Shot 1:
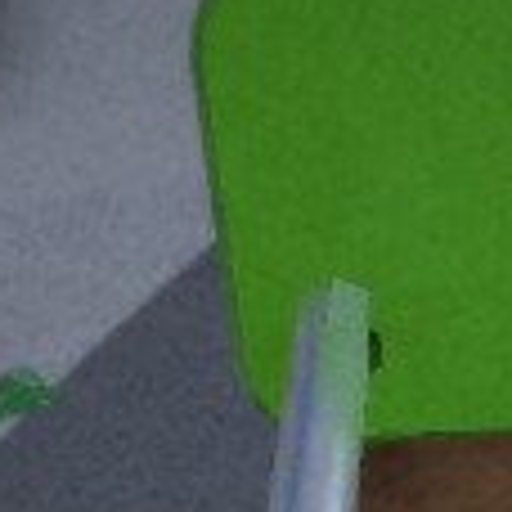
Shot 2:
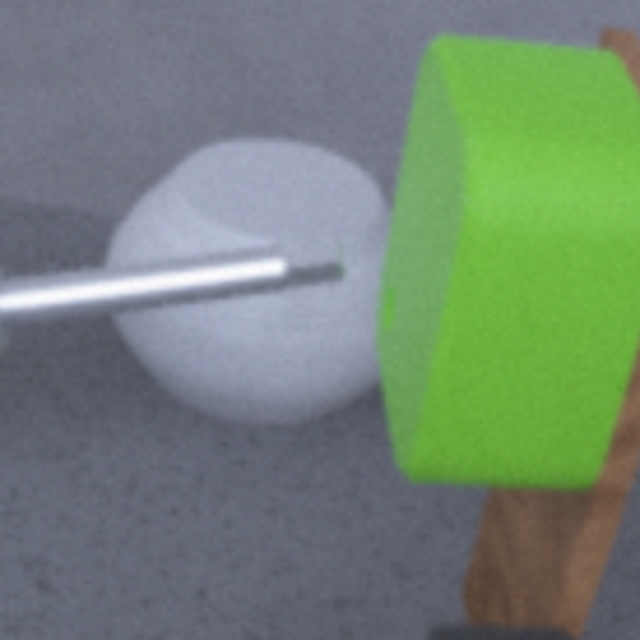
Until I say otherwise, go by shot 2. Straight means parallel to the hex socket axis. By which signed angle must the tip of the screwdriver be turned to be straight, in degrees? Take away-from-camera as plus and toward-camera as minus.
+8.2°

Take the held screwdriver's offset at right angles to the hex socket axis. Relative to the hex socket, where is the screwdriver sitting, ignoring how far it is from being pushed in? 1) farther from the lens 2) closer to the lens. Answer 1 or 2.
2

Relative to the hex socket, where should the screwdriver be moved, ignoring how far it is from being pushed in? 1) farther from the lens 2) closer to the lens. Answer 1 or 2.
1

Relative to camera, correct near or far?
Far

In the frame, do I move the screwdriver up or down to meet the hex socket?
down

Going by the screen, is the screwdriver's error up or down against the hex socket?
The error is up on the screen.

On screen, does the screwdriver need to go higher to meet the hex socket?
No

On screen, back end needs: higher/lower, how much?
Higher, 12.3°

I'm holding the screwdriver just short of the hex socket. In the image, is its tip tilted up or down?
Up

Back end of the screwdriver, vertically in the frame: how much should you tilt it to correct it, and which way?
12.3°, up
